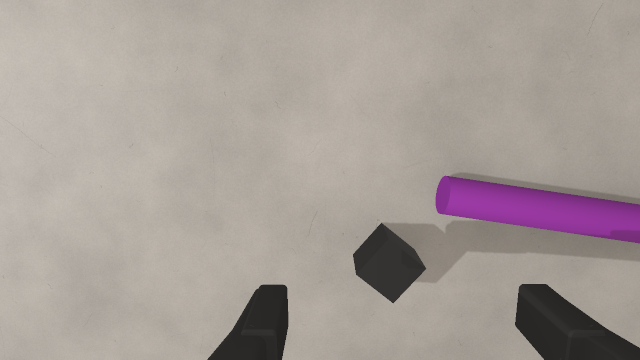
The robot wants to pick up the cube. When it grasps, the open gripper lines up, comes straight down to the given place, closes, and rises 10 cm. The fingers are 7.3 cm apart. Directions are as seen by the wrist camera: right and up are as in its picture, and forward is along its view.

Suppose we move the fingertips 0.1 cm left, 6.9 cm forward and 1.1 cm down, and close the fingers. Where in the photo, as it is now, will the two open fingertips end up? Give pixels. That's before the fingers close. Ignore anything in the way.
[299, 279] and [439, 279]

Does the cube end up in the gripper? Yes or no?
No
